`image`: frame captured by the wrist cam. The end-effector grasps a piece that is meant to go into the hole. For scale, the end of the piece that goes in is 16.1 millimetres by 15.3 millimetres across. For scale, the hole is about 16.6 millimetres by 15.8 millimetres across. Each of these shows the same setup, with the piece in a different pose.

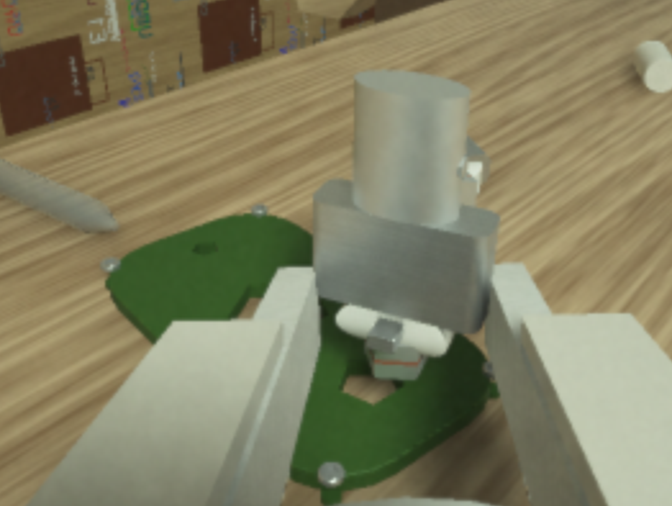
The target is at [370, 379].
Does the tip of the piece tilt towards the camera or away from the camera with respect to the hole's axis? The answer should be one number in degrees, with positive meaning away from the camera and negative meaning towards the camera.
0
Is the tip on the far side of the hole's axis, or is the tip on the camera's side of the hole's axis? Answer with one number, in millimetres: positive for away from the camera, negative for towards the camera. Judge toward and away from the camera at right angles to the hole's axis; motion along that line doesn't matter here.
-2.9
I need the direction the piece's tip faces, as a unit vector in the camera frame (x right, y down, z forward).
[-0.05, 0.86, 0.51]

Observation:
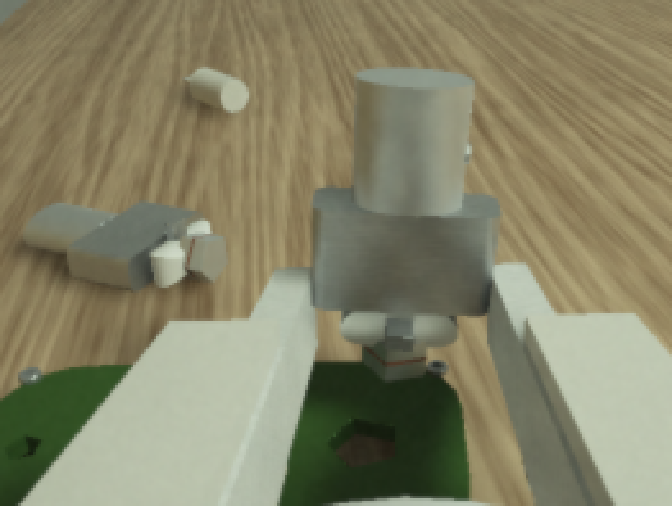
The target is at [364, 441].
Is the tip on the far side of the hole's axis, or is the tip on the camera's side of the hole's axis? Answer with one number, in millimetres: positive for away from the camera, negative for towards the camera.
14.2
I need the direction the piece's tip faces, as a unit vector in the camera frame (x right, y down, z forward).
[-0.06, 0.89, 0.46]

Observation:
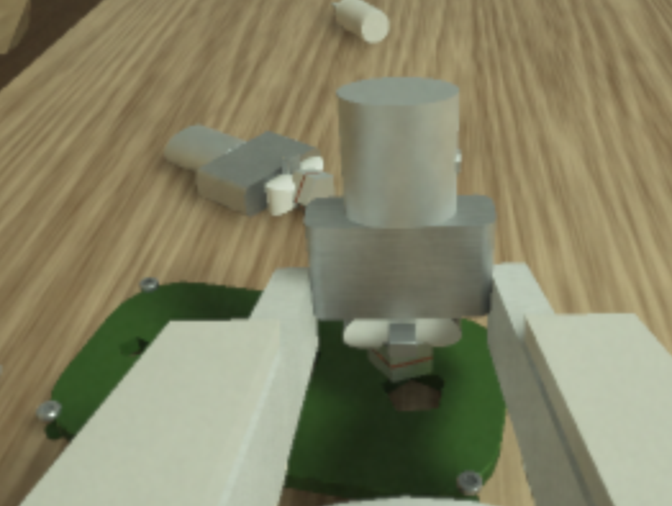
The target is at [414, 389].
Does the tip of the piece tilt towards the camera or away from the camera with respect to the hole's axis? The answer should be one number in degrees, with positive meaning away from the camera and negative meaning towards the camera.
0
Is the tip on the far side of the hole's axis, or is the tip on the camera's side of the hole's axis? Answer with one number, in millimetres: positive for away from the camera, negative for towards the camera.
-3.7
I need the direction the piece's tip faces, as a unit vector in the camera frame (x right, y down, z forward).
[0.01, 0.83, 0.55]

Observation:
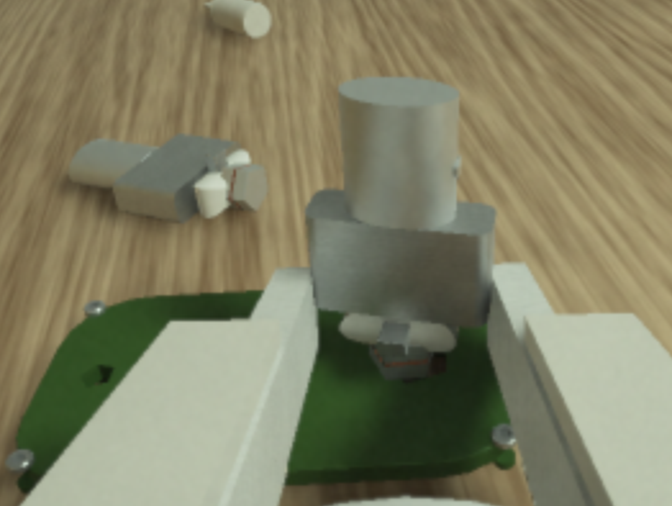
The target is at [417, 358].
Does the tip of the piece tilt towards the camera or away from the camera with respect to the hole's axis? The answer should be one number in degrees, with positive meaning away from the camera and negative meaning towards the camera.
0
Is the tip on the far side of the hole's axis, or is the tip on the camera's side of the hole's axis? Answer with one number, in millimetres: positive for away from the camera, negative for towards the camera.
-0.9
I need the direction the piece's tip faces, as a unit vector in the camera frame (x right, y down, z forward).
[0.01, 0.83, 0.55]

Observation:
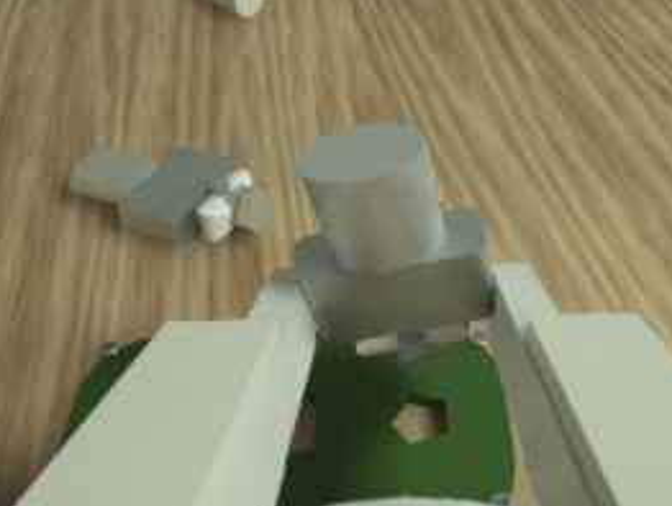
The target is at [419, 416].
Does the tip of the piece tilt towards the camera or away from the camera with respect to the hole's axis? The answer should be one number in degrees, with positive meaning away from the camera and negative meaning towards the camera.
11
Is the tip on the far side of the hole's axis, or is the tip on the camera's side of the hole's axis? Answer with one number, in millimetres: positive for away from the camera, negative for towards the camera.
3.4
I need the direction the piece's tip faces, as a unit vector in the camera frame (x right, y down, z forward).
[0.17, 0.62, 0.77]

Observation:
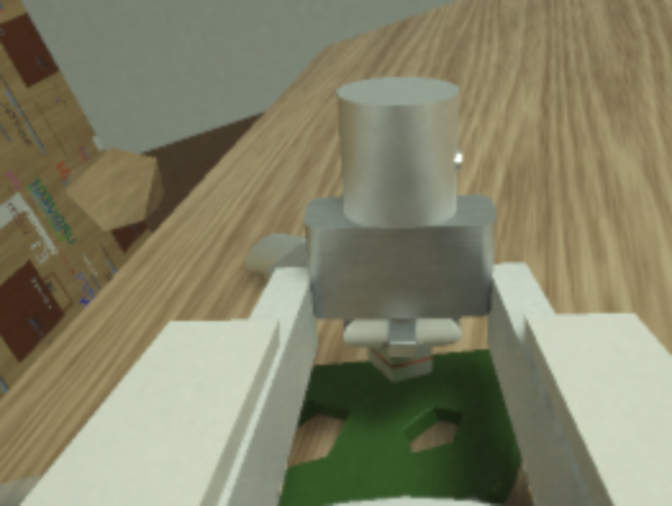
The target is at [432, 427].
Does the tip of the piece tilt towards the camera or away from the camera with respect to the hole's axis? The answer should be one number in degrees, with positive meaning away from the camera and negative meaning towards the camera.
14
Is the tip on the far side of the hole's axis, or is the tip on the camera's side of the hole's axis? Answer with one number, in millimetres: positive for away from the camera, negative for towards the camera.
1.7
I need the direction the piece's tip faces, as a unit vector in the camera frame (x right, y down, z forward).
[0.01, 0.83, 0.55]

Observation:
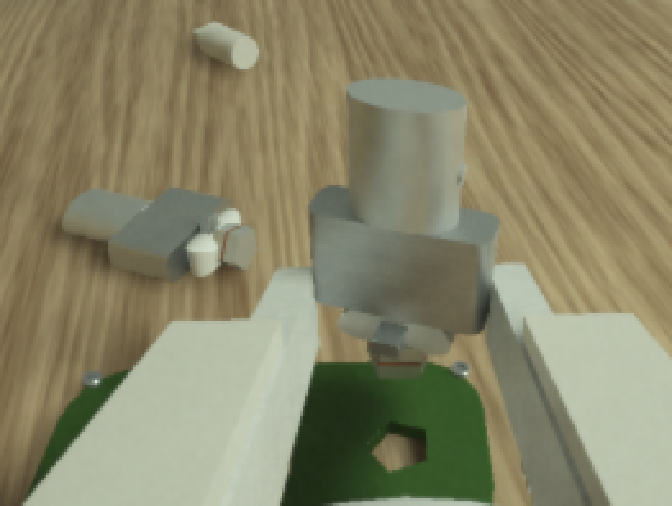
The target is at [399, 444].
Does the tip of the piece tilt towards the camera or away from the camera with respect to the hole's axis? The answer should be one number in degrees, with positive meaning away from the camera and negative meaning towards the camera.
0
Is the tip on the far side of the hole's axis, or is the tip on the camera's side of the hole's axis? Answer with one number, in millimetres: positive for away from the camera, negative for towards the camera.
2.1
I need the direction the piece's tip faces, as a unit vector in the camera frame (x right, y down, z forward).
[-0.02, 0.82, 0.58]

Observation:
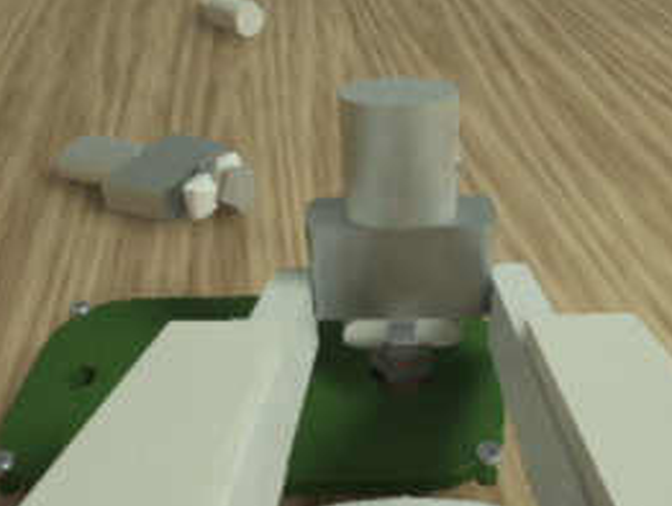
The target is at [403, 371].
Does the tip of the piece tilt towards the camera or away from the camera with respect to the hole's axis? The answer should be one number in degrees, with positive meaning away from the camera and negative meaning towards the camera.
0
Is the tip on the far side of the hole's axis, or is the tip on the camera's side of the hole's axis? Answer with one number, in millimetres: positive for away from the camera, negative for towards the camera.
0.0
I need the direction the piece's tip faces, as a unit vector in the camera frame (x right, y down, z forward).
[0.01, 0.83, 0.55]
